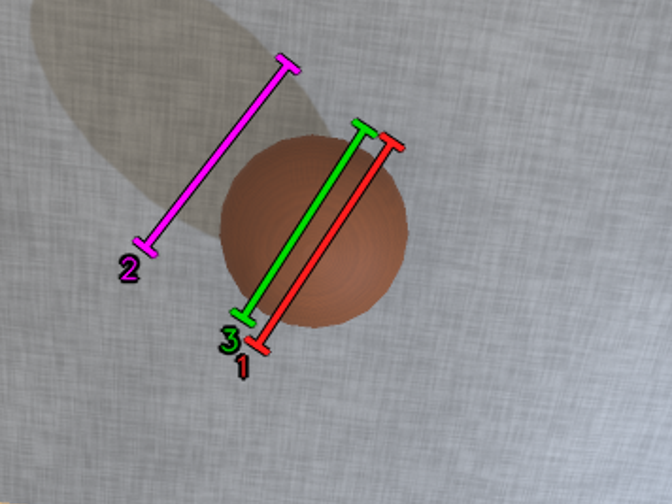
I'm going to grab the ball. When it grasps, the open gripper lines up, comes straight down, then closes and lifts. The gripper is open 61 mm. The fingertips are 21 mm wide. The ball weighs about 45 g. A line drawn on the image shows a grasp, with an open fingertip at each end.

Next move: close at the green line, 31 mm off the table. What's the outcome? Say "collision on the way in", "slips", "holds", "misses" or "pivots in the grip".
holds
